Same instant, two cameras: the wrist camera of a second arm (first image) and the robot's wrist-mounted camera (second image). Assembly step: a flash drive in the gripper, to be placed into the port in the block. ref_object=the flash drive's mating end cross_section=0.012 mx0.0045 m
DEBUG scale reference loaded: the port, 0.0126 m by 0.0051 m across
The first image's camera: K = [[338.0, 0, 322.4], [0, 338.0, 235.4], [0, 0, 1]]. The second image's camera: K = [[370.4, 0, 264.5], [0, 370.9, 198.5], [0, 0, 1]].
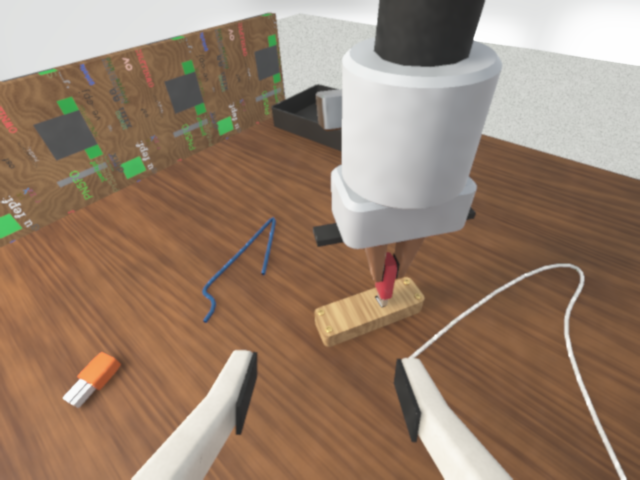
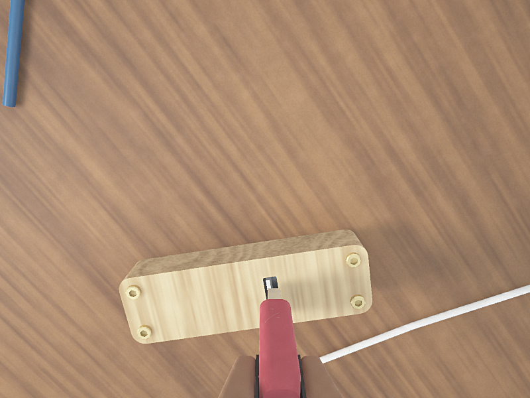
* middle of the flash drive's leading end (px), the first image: [382, 300]
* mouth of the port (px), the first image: [380, 301]
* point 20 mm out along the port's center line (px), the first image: [382, 286]
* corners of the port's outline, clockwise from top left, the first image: [374, 296], [379, 294], [386, 305], [381, 307]
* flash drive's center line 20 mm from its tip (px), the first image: [384, 284]
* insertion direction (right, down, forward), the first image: [0.04, 0.72, 0.69]
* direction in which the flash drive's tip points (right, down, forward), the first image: [0.03, 0.73, 0.68]
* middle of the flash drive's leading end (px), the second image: [273, 303]
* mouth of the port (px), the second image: [272, 292]
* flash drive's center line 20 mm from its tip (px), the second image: [275, 336]
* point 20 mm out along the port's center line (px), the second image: [273, 324]
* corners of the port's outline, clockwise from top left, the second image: [262, 278], [276, 276], [281, 306], [267, 308]
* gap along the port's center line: 4 mm
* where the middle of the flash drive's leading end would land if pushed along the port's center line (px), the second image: [273, 297]
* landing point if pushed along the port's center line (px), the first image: [381, 302]

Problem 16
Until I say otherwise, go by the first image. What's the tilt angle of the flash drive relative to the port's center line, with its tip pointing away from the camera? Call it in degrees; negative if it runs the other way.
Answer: -1

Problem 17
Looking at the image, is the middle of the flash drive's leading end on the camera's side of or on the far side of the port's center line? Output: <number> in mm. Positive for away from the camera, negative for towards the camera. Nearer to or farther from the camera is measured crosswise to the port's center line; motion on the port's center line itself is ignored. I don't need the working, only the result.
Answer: -2

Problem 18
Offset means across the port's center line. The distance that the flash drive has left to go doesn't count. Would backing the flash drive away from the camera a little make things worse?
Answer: No

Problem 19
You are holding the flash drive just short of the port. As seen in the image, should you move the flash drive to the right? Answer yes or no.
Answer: No

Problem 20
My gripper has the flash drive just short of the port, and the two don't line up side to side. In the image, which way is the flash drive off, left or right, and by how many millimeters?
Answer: Right, 1 mm

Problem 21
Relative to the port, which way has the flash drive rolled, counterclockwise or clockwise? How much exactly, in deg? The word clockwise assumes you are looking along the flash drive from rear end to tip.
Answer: 9 deg clockwise

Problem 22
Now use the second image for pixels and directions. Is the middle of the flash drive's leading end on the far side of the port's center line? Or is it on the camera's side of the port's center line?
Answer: far side

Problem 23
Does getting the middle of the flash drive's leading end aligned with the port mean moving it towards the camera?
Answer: yes

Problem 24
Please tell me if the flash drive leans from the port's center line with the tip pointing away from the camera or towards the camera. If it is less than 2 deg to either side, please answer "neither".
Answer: neither
